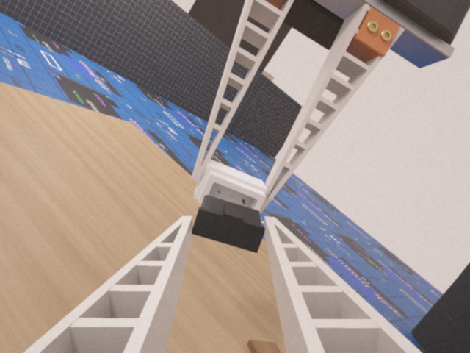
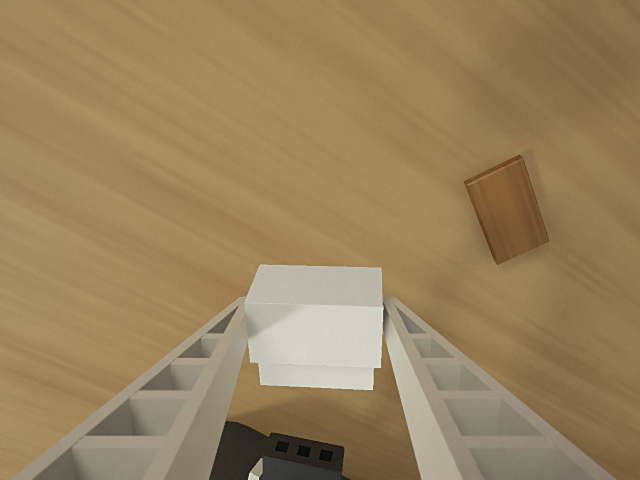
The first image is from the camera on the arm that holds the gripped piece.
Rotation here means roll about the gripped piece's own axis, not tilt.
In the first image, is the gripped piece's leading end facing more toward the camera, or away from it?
away
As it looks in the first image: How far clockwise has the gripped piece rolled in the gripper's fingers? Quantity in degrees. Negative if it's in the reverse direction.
17
